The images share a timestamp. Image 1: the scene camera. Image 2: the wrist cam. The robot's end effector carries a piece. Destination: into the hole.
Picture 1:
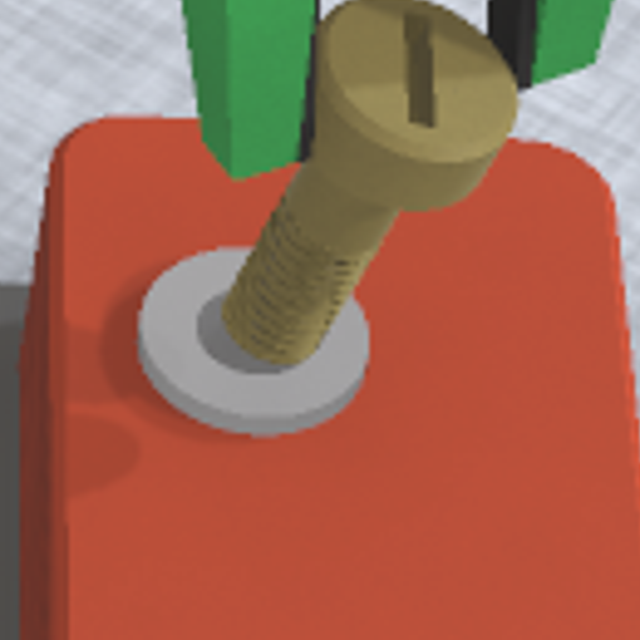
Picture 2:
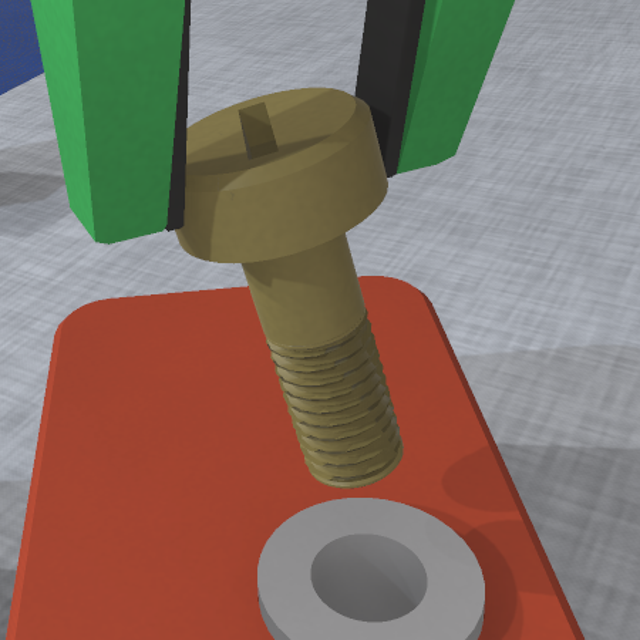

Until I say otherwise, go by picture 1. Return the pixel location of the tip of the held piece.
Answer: (270, 324)

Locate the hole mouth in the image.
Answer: (255, 331)

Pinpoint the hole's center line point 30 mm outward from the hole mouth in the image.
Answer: (302, 104)

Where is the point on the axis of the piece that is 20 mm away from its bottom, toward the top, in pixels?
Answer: (350, 188)

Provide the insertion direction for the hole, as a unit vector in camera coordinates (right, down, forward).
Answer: [-0.03, 0.63, 0.78]

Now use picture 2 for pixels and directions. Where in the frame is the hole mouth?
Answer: (368, 575)

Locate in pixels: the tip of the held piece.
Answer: (355, 457)

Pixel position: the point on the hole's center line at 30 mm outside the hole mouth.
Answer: (367, 320)

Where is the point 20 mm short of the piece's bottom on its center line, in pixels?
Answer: (305, 289)

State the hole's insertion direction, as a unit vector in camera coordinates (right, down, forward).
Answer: [0.11, 0.87, 0.48]

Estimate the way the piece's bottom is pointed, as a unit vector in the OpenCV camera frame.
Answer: [0.32, 0.86, 0.40]

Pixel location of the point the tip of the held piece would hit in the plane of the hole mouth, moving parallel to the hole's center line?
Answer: (356, 521)

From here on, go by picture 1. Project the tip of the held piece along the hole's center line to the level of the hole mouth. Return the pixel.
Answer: (256, 388)

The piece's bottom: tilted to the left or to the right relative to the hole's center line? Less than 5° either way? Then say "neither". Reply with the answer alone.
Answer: Left

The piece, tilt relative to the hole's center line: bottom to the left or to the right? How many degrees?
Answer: Left, 12.7°

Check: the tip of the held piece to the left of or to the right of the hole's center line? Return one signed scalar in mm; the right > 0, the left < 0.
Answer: +1.2

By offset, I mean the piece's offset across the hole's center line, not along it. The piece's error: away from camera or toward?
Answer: Toward the camera.

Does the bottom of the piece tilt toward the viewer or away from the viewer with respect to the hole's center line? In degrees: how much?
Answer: Away, 1.0°

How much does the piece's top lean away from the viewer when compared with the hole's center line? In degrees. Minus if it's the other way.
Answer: -1.0

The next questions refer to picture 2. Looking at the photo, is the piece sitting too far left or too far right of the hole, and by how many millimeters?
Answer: Too far left, 1.2 mm

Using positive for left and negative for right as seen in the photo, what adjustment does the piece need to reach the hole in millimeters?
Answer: -1.2 mm
